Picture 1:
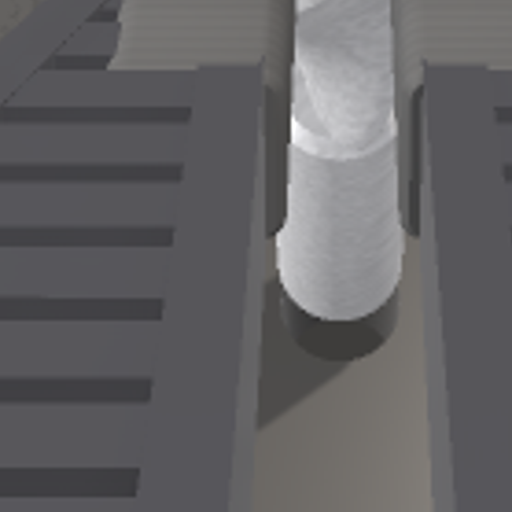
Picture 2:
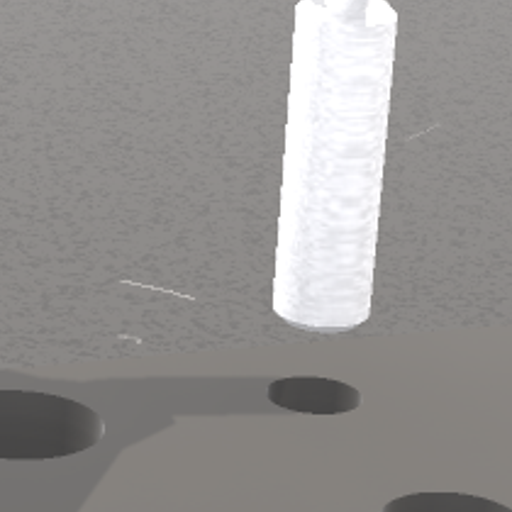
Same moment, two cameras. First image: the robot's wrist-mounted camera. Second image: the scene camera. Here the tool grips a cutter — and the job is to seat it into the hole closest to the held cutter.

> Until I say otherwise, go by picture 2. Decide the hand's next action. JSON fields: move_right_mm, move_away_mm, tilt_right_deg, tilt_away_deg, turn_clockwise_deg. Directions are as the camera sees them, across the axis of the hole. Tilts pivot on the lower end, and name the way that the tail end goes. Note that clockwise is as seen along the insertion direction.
{"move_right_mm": 0.0, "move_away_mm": -0.1, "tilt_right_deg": 0, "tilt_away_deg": 0, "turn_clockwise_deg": 0}
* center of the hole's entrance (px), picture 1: (340, 302)
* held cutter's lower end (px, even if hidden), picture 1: (340, 264)
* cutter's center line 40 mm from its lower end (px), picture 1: (340, 61)
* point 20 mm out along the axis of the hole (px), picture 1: (340, 218)
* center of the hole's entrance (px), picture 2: (313, 395)
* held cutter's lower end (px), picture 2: (320, 318)
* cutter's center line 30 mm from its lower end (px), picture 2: (342, 58)
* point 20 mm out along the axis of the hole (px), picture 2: (328, 227)
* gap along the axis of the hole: 9.3 mm
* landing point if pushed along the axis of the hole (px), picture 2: (313, 394)
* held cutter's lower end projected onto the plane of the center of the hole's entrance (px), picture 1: (340, 301)
